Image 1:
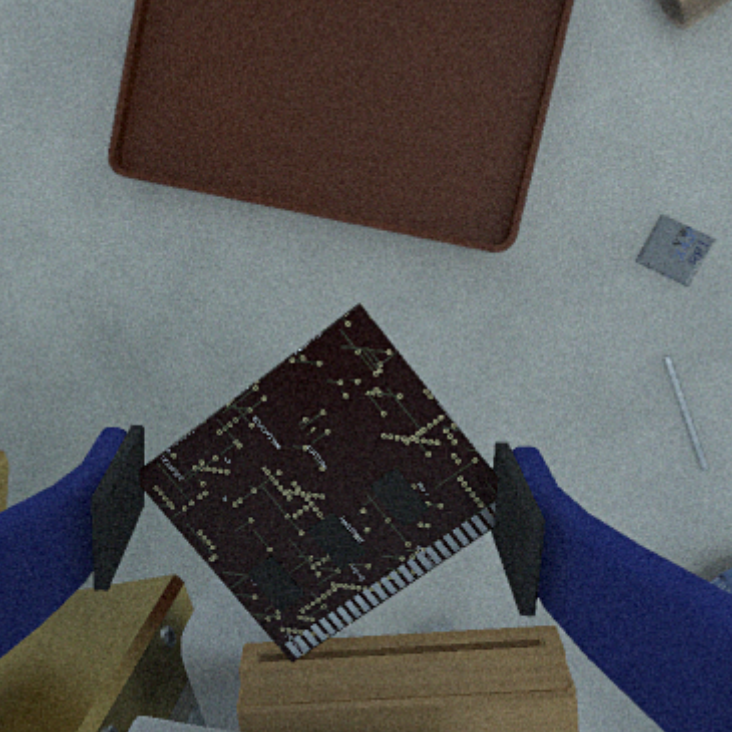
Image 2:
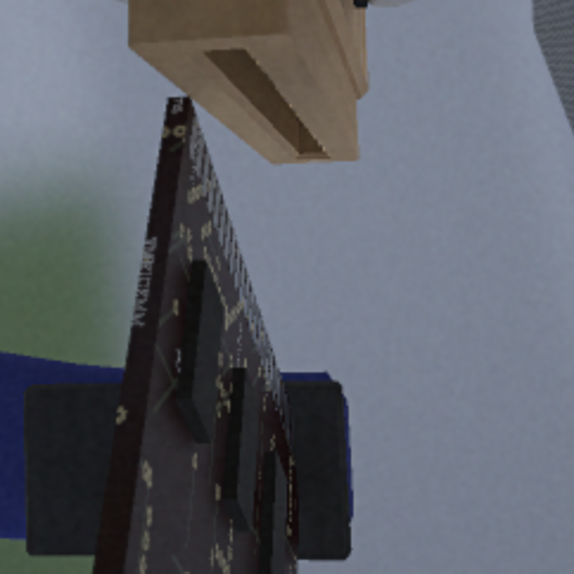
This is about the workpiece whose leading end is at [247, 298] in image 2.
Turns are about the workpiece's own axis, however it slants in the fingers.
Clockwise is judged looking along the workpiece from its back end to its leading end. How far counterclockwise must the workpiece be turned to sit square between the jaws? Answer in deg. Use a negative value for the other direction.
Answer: 1
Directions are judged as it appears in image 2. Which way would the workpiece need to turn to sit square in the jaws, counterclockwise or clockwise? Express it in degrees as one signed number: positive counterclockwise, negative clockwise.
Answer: 1
